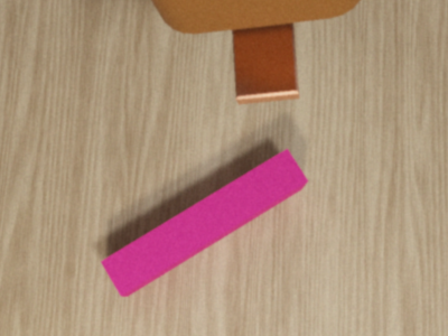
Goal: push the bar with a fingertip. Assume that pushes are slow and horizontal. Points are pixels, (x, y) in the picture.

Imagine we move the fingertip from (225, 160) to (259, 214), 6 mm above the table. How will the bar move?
It slides, and turns clockwise by about 25° (seen from above).
